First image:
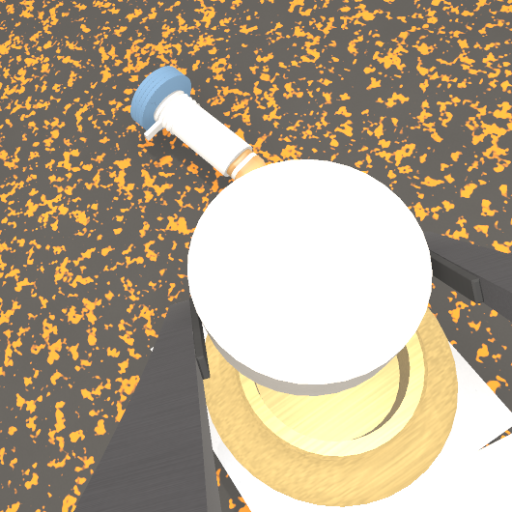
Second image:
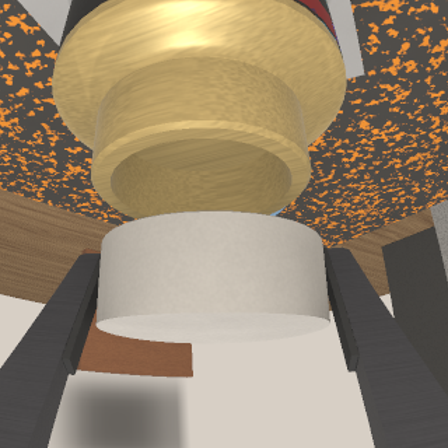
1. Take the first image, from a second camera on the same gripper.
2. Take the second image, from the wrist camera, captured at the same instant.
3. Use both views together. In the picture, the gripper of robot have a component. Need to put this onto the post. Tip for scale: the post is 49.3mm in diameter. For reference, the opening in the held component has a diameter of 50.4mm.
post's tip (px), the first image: [327, 359]
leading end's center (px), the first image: [301, 288]
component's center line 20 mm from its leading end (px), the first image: [304, 263]
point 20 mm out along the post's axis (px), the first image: [332, 347]
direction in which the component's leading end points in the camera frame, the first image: [0.19, 0.39, 0.90]
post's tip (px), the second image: [201, 188]
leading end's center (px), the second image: [212, 251]
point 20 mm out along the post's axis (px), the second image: [204, 275]
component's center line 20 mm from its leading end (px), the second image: [213, 331]
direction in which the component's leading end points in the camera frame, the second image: [-0.03, -0.85, 0.52]
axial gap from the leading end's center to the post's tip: 8.8 mm
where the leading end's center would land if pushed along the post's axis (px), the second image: [210, 219]
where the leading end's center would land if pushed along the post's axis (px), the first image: [301, 296]
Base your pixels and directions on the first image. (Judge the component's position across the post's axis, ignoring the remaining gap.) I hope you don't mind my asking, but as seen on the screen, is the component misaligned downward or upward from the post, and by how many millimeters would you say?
Upward, 17.4 mm
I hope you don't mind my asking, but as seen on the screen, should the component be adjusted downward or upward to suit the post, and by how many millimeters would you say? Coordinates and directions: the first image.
Downward, 17.4 mm
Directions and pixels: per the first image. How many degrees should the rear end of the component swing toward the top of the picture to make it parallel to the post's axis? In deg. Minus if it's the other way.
-2
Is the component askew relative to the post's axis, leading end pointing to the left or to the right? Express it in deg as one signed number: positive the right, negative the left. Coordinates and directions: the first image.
-1
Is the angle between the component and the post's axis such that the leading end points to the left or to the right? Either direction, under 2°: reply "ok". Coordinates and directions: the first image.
ok
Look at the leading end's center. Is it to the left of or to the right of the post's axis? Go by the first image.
left
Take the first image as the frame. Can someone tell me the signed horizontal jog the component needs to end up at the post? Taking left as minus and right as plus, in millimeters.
+5.3 mm
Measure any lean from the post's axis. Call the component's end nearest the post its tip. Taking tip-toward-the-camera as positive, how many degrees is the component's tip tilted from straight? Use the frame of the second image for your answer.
2 degrees
